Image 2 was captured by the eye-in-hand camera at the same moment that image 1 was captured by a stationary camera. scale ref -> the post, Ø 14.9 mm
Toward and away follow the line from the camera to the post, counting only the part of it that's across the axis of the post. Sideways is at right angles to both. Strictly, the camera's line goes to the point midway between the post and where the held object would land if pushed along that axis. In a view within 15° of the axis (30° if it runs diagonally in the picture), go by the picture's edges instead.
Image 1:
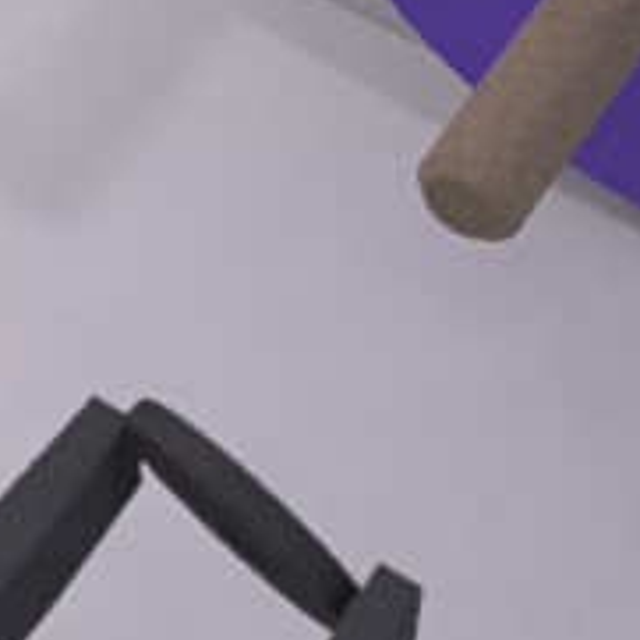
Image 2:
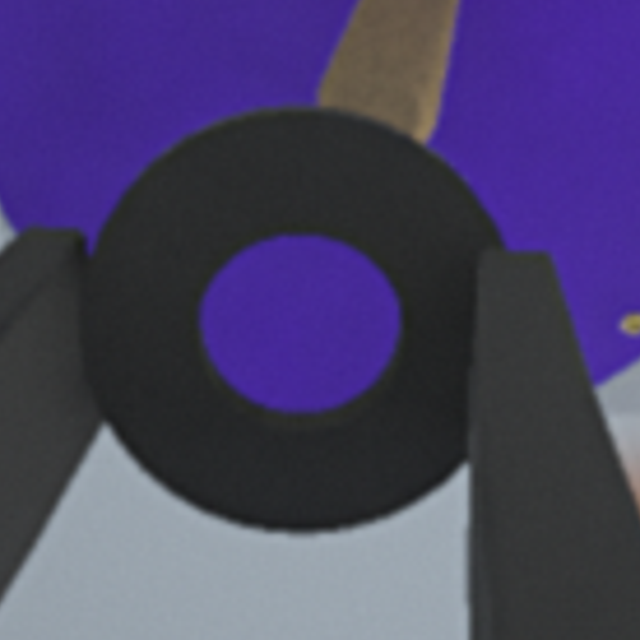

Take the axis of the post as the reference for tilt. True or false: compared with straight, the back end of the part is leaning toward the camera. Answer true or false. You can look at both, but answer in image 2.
true

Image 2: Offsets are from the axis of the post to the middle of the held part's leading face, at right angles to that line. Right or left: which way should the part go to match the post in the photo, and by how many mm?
Right, 0.9 mm

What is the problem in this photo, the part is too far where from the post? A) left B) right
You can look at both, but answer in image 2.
A

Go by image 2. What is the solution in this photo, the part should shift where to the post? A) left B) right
B

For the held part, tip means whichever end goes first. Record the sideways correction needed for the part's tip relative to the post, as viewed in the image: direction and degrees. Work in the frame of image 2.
Right, 6°

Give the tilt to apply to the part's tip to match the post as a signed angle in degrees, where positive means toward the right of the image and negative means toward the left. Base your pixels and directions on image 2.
+6°
